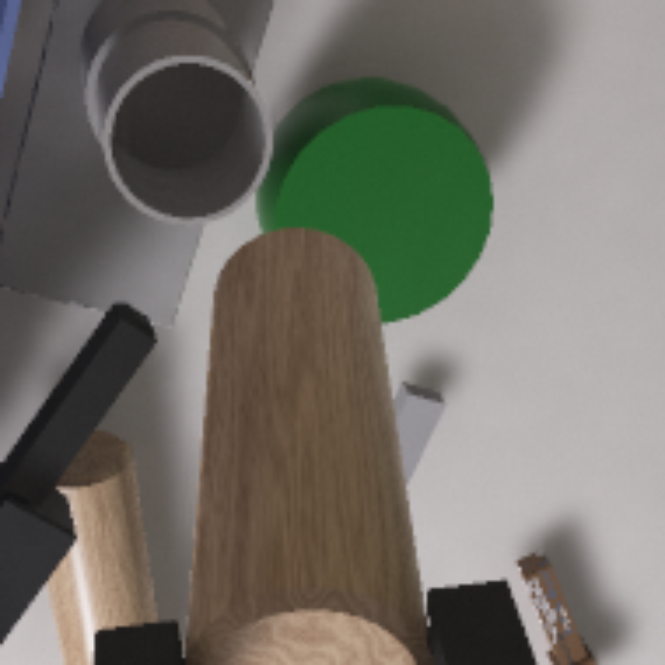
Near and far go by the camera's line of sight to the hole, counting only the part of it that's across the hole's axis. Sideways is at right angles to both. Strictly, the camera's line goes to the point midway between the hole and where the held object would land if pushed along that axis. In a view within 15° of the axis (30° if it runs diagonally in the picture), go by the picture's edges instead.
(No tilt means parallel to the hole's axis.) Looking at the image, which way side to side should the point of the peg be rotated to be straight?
Left
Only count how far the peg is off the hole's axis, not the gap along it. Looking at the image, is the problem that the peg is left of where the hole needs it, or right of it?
It's right of it.
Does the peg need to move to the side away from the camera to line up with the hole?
No
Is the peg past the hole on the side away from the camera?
Yes
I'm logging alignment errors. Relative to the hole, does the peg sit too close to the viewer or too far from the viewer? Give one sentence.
It sits too far from the viewer.
